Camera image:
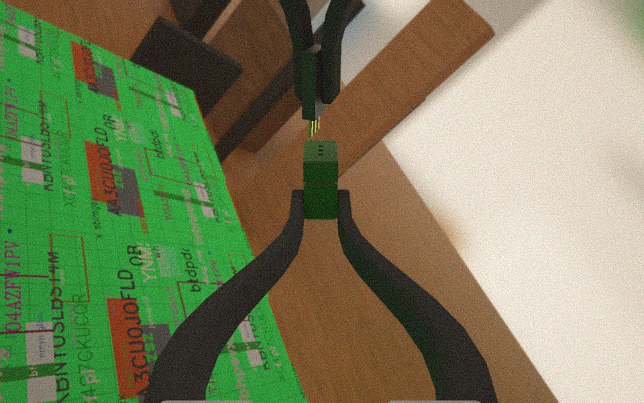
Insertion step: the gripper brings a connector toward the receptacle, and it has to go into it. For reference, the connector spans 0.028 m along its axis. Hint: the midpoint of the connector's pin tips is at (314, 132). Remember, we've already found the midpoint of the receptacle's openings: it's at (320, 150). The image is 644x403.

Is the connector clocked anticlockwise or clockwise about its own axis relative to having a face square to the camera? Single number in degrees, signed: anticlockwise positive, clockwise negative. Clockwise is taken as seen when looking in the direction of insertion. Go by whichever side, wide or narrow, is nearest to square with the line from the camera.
-19

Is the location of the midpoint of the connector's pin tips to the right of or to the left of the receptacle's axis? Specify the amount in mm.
Left, 2.2 mm

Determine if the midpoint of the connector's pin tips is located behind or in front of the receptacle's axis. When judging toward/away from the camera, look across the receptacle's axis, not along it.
Behind

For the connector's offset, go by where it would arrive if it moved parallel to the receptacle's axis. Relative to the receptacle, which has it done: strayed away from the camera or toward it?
away

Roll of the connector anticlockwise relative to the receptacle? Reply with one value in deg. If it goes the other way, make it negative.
-18

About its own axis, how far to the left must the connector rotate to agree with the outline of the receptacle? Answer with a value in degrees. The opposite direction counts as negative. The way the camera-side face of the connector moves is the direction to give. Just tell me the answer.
-18

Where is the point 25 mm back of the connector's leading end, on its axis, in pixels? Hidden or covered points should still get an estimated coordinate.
(315, 57)

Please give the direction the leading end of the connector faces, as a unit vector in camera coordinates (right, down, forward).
[-0.02, 0.84, 0.54]

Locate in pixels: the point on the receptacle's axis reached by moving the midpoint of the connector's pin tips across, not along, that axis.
(320, 134)

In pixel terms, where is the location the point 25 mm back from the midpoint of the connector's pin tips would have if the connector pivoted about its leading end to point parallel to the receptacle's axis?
(313, 56)

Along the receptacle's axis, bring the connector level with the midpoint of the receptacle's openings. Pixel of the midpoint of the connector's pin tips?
(314, 148)
